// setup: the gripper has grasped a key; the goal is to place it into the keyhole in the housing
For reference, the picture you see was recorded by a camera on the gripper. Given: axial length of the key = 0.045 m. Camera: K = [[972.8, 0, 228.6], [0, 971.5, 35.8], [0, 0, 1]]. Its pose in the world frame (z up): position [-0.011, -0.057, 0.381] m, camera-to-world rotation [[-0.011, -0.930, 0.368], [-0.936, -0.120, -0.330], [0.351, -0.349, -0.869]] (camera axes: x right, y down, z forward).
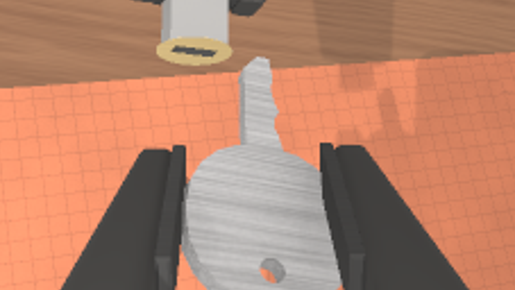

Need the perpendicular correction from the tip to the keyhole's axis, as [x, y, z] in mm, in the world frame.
[0.2, 11.8, -0.5]
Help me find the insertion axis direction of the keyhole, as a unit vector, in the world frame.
[1.00, -0.02, -0.01]
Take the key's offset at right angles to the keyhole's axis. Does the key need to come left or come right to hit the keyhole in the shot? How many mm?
Left, 11 mm
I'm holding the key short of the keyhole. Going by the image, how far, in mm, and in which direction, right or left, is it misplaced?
11 mm, right
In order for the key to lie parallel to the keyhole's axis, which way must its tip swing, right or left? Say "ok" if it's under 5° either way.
ok
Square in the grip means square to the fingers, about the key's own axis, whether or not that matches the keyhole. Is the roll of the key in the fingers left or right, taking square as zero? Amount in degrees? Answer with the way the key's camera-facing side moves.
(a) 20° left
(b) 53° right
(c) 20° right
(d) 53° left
c
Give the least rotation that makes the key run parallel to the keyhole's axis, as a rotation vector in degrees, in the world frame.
[0, -16, 5]
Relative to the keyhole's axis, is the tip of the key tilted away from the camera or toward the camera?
away
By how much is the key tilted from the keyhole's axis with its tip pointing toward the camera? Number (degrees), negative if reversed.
-17
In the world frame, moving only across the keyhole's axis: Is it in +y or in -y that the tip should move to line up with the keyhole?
+y
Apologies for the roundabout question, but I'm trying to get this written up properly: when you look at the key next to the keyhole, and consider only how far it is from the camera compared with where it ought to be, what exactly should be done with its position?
Move it closer to the camera
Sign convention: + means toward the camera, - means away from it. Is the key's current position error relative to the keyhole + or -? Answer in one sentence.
The error is -.
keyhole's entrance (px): [194, 51]
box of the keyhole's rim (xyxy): [170, 45, 217, 57]
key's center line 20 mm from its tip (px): [263, 160]
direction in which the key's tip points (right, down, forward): [-0.01, -0.77, 0.64]
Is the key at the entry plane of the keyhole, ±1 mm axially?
yes
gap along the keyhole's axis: 1 mm
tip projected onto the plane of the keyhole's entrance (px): [259, 59]
